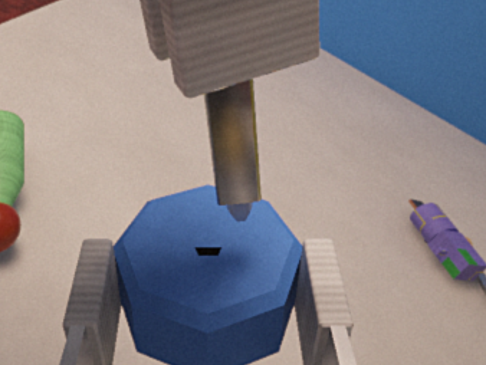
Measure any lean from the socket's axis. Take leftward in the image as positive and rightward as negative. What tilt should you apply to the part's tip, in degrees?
6°

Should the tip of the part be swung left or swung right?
It should be swung left.

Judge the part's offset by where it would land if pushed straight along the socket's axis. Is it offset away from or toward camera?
Away

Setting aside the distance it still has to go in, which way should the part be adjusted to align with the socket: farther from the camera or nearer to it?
Nearer

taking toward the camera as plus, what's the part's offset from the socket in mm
-0.6 mm

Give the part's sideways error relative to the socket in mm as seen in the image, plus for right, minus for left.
+6.3 mm

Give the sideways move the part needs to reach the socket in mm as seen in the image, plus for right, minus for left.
-6.3 mm
